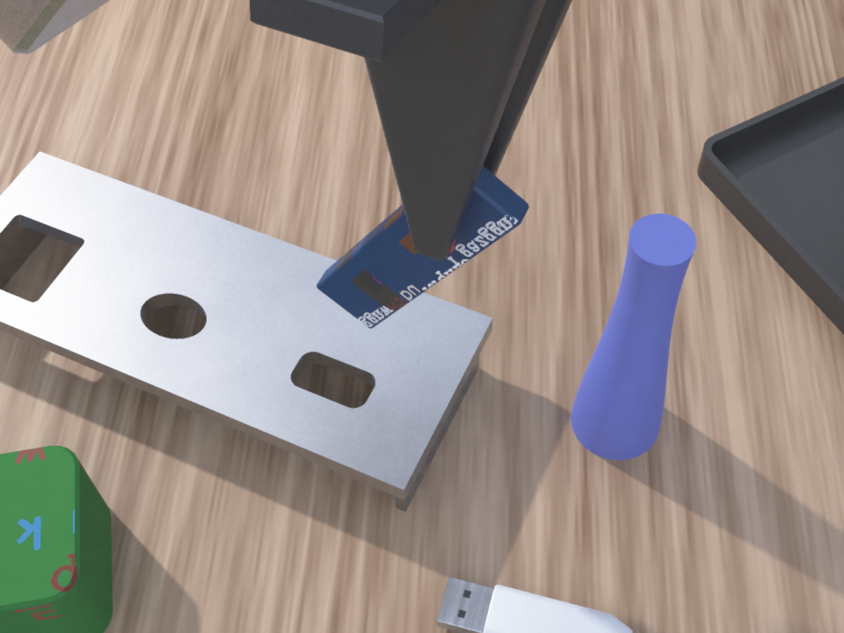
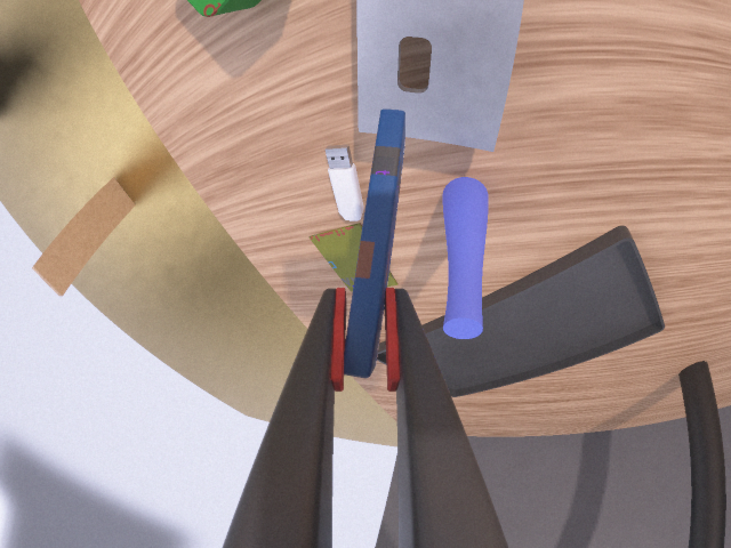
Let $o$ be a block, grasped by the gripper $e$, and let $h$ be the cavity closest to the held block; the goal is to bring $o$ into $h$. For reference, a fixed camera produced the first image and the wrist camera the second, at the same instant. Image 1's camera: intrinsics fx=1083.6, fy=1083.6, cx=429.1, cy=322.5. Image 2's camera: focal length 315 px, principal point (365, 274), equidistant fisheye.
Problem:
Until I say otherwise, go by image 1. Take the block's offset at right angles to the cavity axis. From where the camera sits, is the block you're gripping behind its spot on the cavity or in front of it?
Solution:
In front
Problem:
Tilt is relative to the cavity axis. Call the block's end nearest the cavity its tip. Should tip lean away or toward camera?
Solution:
toward
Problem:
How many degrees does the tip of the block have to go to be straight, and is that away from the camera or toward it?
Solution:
18°, toward the camera
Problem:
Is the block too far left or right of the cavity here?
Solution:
right
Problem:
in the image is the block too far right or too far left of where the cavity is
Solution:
too far right
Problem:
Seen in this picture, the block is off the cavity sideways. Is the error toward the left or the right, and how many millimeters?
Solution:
Toward the right, 7 mm
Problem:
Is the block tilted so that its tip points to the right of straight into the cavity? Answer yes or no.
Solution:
no
